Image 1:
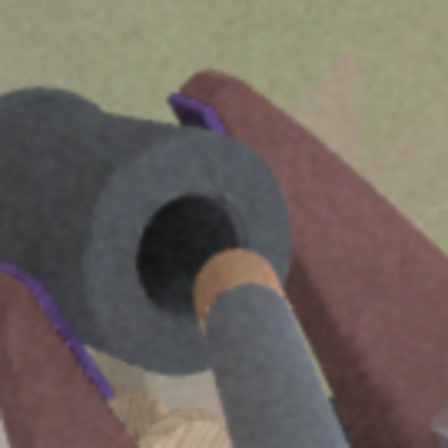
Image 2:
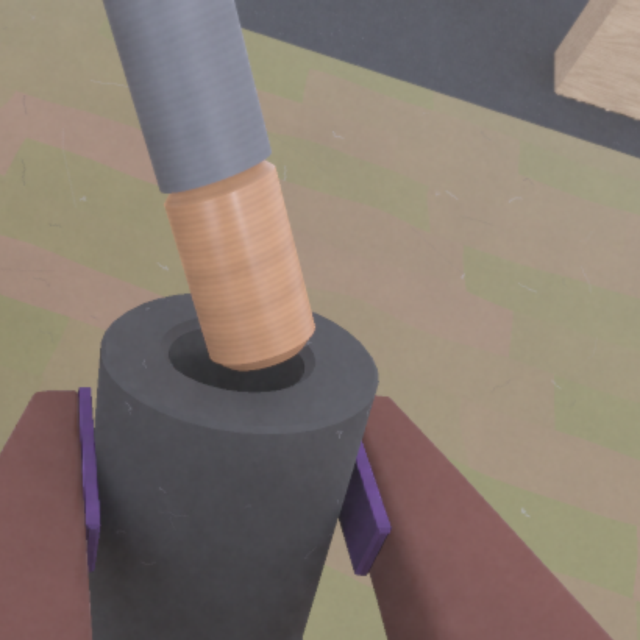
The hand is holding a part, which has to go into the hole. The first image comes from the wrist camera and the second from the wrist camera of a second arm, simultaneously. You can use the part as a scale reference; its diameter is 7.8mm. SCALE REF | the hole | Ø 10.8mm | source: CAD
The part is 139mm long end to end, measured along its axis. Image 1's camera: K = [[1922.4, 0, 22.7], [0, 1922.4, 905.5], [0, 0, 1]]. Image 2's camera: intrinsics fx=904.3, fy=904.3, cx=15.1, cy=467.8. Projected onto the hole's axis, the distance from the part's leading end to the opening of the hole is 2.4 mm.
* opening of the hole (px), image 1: (191, 256)
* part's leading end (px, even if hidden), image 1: (235, 290)
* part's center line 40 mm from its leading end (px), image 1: (278, 417)
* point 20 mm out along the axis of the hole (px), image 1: (304, 289)
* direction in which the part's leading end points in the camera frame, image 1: [0.01, -0.51, 0.86]
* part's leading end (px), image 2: (264, 352)
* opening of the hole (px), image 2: (237, 351)
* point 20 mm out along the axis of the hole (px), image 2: (285, 90)
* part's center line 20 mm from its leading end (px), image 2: (189, 80)
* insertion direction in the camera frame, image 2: [-0.01, 0.80, 0.61]
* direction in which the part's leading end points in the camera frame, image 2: [0.35, 0.85, 0.39]
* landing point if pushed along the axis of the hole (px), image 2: (258, 380)
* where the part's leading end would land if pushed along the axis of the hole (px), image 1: (222, 286)
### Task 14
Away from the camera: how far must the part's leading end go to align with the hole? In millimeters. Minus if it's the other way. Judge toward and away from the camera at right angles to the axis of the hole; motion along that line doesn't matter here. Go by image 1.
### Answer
-4
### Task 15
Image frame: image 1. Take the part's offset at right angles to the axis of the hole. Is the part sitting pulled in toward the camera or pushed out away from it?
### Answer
Pushed out away from the camera, 4 mm.
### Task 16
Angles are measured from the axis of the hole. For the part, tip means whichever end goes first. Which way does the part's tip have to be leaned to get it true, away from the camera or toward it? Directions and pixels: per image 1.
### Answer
Toward
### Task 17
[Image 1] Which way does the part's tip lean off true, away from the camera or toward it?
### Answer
Away
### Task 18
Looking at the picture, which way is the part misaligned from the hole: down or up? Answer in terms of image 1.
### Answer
Down
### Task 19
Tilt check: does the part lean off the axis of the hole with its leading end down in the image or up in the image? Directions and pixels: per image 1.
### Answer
up
